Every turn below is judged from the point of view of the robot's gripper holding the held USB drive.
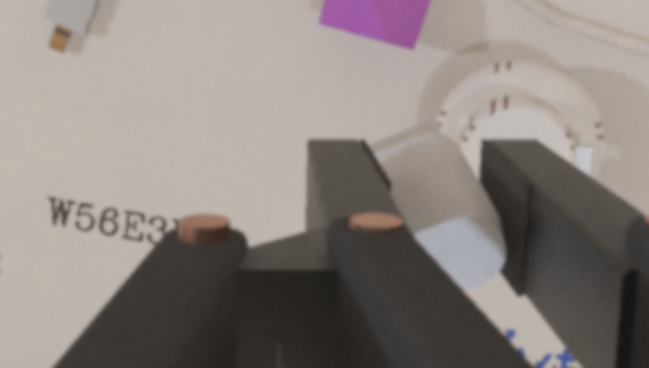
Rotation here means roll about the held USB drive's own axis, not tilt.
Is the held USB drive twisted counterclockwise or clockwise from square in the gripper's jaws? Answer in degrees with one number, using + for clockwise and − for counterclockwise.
-24
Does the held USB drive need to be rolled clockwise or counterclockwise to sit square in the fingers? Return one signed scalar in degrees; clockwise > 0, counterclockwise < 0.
24
